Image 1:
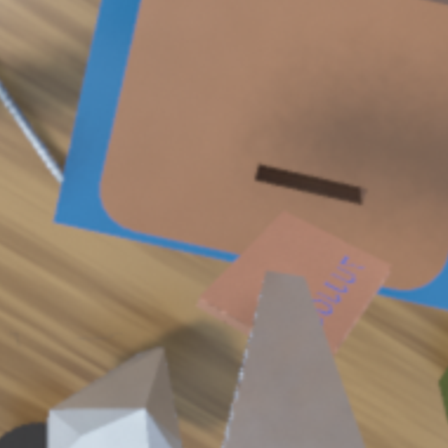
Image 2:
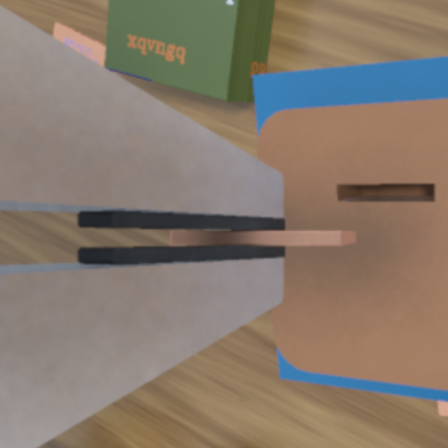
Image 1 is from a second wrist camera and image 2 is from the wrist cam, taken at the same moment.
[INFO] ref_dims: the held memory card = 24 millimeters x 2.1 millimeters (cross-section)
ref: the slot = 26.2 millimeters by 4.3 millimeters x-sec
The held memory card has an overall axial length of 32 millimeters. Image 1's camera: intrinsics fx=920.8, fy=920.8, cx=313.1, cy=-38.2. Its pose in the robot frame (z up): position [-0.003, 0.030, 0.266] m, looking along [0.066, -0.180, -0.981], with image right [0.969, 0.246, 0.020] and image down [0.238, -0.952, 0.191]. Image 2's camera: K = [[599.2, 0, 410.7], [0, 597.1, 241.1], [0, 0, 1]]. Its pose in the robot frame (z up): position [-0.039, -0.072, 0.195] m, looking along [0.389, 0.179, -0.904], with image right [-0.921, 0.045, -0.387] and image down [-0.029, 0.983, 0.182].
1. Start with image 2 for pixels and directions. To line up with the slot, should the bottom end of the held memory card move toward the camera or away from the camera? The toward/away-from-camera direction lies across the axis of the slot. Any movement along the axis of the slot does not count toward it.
Toward
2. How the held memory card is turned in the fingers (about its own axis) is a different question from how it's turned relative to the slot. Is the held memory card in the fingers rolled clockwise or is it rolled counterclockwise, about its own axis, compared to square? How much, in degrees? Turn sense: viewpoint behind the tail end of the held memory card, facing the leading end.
0 degrees
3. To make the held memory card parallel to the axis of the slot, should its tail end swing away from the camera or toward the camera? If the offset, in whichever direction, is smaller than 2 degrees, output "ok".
Away
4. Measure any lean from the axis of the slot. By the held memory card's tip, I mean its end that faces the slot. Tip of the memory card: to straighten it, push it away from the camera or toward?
Toward
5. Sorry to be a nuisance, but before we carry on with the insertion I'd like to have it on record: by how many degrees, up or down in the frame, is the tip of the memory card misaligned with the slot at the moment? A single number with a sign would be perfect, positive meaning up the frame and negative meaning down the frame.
-3°
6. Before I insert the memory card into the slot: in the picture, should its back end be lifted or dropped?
Dropped
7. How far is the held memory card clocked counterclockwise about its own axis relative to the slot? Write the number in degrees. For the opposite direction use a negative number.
-1
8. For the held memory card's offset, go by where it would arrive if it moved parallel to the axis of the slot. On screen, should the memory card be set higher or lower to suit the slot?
higher
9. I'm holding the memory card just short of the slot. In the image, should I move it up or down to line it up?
up
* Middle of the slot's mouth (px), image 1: (310, 184)
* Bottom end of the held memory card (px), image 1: (336, 241)
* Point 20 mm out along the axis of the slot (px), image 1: (312, 224)
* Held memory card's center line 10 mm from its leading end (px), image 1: (314, 267)
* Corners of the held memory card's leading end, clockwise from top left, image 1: (284, 210), (392, 265), (389, 273), (282, 219)
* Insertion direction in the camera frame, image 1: [-0.02, -0.19, 0.98]
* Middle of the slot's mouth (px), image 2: (384, 192)
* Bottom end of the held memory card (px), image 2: (293, 237)
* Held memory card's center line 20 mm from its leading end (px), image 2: (273, 237)
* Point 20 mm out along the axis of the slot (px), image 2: (343, 202)
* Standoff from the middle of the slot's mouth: 34.7 mm
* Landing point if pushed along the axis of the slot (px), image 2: (373, 212)
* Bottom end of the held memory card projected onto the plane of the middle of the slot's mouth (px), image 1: (329, 168)
